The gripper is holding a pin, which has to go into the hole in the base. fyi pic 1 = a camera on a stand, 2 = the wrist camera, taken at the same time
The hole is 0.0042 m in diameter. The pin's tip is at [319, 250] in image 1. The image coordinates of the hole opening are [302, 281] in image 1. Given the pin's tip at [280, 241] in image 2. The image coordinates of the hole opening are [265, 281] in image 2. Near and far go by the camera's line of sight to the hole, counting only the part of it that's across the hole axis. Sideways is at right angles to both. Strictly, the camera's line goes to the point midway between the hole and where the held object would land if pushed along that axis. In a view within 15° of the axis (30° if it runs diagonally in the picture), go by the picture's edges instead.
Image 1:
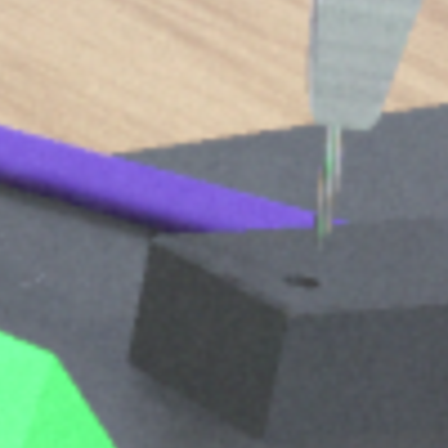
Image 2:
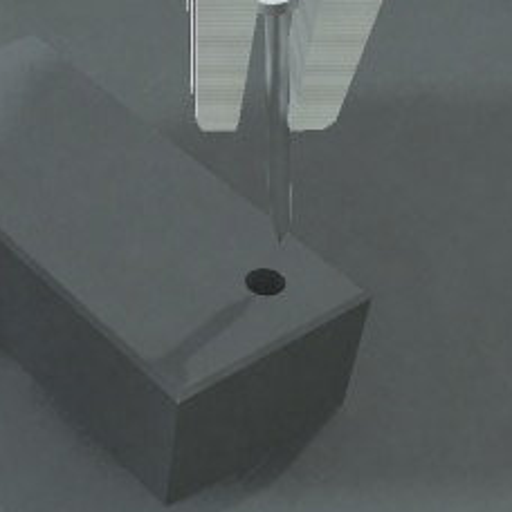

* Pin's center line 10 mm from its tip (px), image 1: [331, 161]
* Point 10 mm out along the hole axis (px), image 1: [319, 197]
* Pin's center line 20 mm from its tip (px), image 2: [277, 62]
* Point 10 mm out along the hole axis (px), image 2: [280, 198]
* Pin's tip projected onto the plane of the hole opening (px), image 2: [274, 275]
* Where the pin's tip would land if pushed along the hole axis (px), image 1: [312, 286]
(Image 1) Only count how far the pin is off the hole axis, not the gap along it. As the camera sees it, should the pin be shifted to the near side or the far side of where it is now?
the far side
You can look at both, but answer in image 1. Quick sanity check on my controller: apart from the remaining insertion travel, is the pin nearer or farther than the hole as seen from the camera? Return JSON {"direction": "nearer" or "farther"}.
{"direction": "nearer"}
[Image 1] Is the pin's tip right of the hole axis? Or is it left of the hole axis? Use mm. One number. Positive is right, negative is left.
1.1
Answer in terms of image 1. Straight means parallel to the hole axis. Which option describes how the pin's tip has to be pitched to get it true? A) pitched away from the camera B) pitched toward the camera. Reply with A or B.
A
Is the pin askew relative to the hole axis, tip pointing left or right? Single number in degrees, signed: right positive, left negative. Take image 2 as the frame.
9.0
